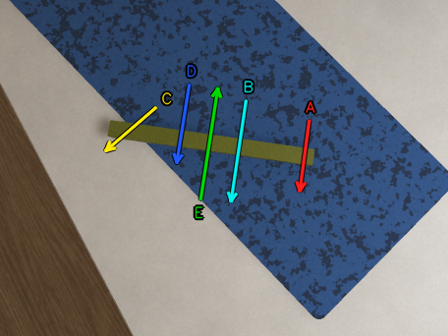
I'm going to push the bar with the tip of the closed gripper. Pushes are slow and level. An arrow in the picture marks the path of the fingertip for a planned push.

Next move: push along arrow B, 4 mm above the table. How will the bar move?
It slides, and turns clockwise by about 35° (seen from above).
